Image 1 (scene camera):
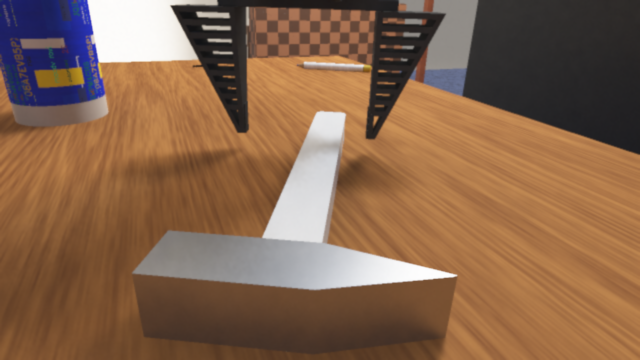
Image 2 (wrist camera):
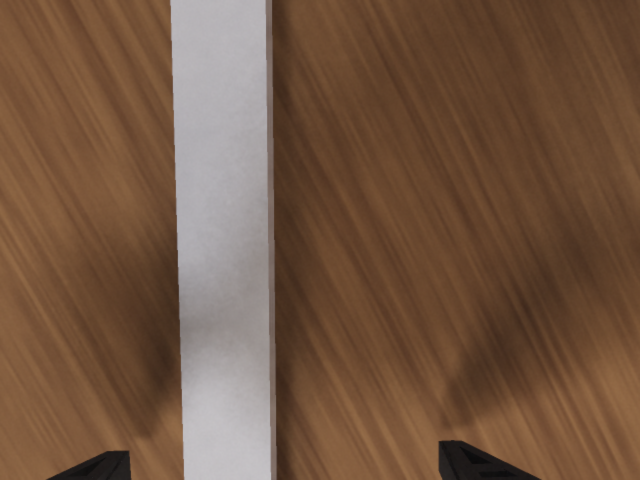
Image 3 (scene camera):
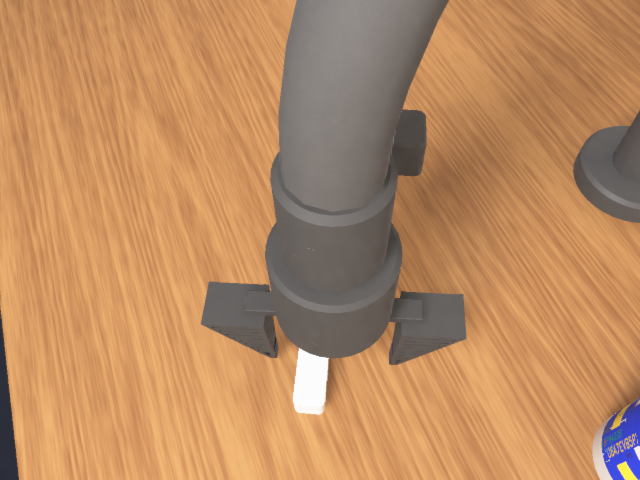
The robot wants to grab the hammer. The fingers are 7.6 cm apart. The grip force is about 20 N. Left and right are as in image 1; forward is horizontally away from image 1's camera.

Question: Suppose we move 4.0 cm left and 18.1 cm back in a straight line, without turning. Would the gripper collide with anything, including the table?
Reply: Yes.
